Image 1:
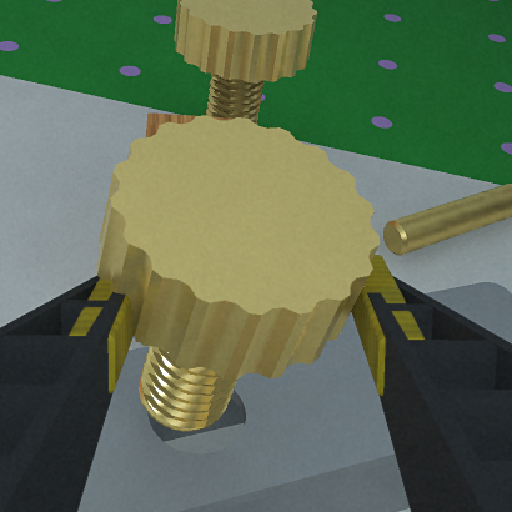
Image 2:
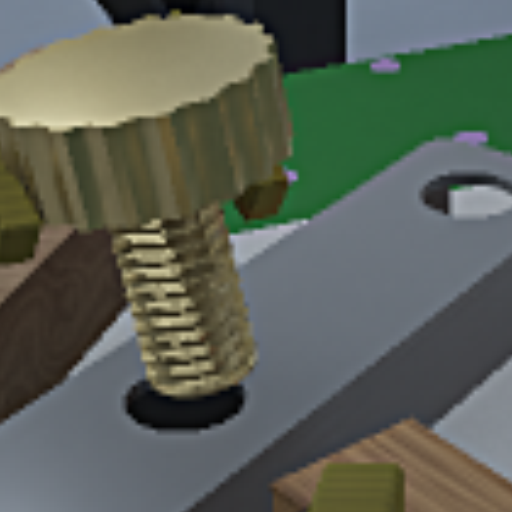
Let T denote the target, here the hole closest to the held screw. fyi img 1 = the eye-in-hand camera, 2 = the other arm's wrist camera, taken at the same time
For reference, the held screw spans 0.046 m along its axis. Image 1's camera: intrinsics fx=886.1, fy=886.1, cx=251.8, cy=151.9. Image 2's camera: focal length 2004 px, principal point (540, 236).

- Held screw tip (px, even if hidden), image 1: (183, 392)
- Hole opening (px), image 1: (197, 412)
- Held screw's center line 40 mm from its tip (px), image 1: (237, 235)
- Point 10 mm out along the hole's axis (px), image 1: (203, 372)
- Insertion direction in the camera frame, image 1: [-0.13, 0.83, 0.55]
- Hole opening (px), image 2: (185, 399)
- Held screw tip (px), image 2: (203, 370)
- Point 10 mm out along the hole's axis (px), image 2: (181, 338)
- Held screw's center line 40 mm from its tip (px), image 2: (140, 112)
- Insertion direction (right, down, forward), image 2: [-0.03, 0.88, 0.46]
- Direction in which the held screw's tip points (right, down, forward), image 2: [0.14, 0.88, 0.45]
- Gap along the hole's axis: 4 mm
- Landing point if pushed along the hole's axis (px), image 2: (205, 394)
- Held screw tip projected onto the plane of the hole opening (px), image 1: (181, 408)
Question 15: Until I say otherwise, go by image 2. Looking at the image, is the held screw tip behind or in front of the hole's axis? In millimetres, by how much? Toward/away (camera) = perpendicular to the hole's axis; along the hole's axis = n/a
Behind, 1 mm
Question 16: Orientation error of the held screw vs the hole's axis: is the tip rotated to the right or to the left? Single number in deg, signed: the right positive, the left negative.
+9.1
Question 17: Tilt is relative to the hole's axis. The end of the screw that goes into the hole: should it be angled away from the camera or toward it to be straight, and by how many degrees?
Away from the camera, 2.7°
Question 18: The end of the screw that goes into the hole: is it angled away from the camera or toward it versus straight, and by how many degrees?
Toward the camera, 2.7°
